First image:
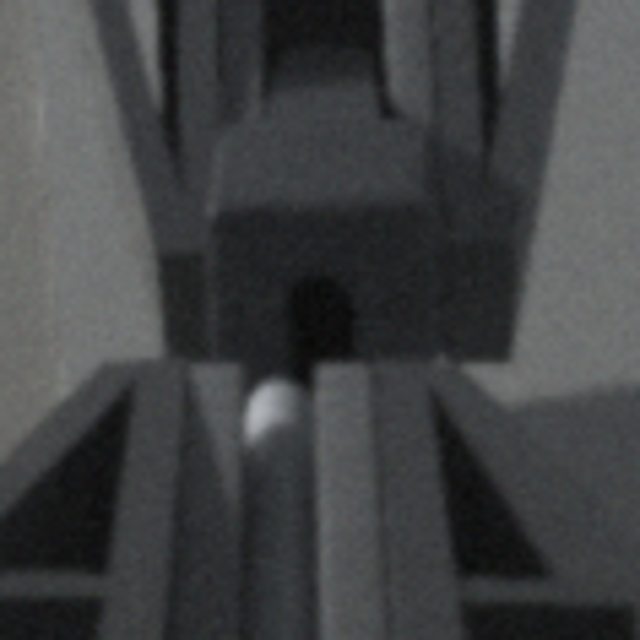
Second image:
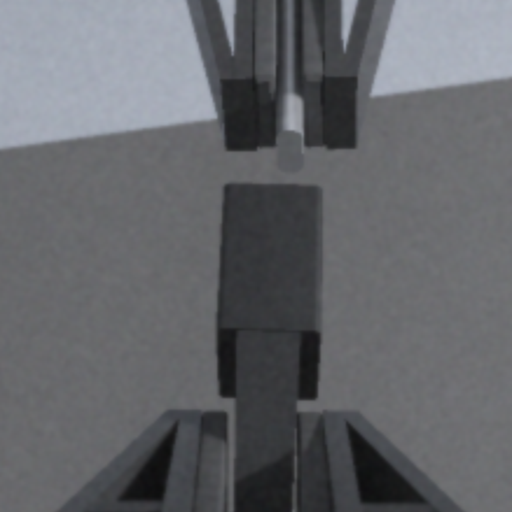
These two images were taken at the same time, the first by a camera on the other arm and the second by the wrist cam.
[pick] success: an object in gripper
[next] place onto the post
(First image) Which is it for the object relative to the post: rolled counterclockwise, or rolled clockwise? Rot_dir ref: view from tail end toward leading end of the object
clockwise

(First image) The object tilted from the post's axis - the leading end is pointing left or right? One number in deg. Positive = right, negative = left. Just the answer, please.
-1

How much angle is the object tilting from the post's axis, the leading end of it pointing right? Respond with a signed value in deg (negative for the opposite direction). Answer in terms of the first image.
-1

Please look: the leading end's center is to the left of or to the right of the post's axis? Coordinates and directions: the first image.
right

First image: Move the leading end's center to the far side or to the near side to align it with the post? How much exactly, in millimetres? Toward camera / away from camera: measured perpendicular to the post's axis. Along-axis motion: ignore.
far side, 1.1 mm

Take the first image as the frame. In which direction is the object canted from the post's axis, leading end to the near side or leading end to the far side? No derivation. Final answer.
near side

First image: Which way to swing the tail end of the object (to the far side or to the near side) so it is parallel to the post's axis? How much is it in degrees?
near side, 3°
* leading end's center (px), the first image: [320, 358]
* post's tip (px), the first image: [281, 465]
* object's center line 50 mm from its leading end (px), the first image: [333, 100]
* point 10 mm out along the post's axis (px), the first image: [281, 377]
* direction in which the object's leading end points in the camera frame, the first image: [-0.09, 0.14, -0.99]
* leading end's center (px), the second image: [272, 221]
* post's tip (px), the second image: [290, 152]
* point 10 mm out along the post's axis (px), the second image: [290, 236]
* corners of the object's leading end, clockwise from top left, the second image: [223, 180], [323, 183], [319, 259], [225, 256]
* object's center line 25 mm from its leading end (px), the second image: [264, 471]
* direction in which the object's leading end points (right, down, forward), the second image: [0.04, -0.82, 0.57]
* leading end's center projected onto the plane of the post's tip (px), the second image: [273, 145]
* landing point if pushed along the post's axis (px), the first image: [322, 437]

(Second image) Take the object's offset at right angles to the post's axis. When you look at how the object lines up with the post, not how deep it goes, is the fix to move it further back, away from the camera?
Yes

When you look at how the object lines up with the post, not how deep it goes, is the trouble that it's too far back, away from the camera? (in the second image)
No
